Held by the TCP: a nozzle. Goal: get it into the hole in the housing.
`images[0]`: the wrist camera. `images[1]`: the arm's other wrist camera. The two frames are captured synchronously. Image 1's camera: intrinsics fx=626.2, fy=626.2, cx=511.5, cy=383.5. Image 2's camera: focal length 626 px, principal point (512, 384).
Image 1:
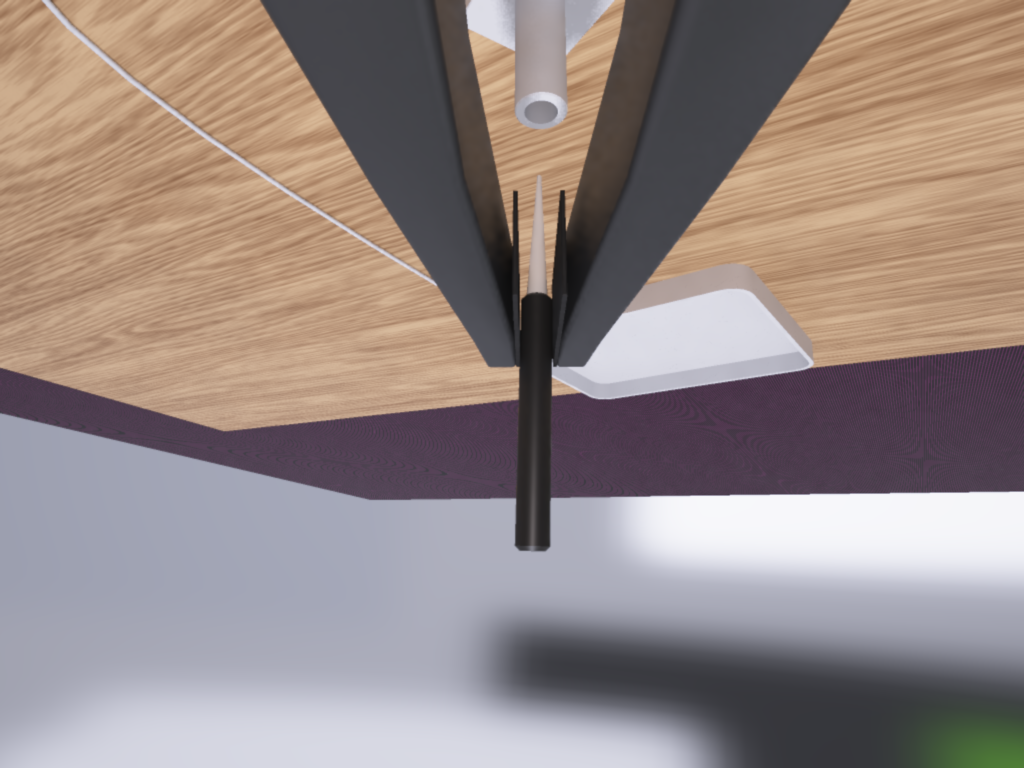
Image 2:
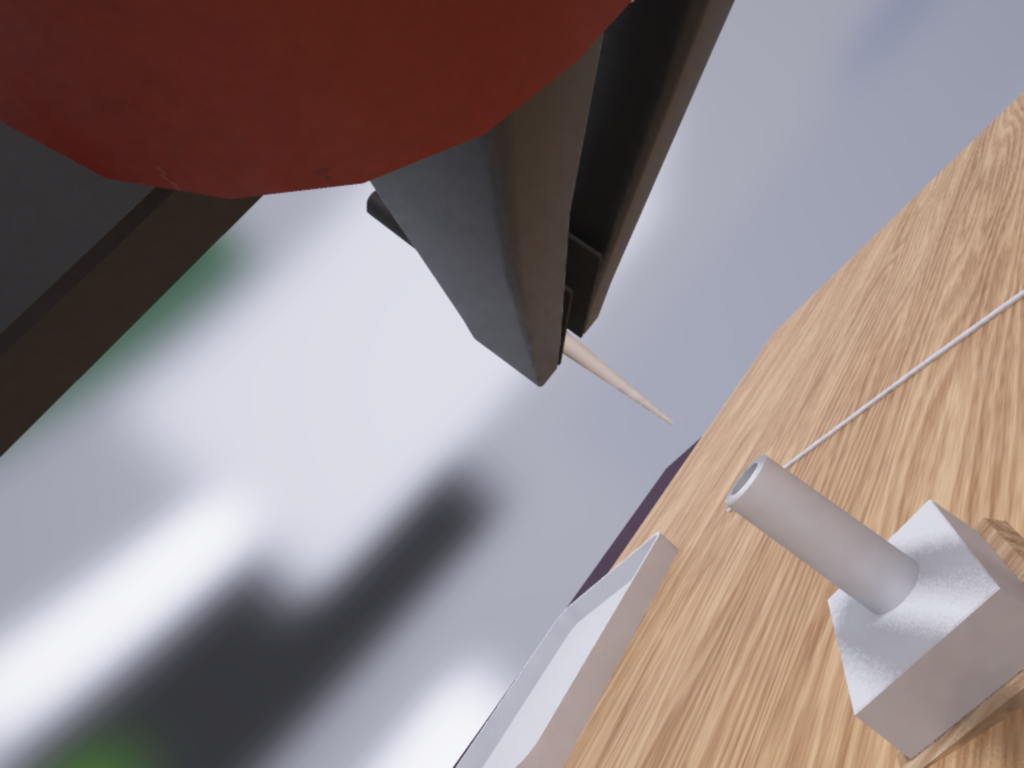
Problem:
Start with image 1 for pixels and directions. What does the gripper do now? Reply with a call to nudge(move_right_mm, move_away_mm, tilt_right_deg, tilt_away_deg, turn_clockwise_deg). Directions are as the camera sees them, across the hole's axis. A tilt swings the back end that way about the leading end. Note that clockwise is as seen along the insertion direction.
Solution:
nudge(0.7, 0.1, 1, 0, 0)
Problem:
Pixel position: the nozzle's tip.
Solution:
(539, 176)
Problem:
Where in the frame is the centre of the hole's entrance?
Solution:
(541, 112)
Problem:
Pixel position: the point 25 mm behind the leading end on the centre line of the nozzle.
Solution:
(537, 264)
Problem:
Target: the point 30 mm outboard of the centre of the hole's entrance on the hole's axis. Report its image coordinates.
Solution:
(542, 211)
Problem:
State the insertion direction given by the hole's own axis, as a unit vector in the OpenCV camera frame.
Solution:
[0.00, -0.96, 0.28]
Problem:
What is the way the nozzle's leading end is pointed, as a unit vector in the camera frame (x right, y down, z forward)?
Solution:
[0.03, -0.96, 0.27]
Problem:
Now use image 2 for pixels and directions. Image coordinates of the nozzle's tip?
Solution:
(672, 423)
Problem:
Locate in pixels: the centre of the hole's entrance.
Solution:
(744, 479)
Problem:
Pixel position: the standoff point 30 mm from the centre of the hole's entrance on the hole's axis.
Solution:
(633, 399)
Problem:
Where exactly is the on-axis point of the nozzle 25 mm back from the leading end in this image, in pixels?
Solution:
(585, 358)
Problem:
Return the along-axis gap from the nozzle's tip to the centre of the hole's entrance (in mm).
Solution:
19.8
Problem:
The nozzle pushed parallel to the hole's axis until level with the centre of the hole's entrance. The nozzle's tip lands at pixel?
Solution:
(746, 476)
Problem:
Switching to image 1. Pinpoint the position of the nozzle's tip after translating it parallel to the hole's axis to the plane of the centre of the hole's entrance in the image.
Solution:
(538, 112)
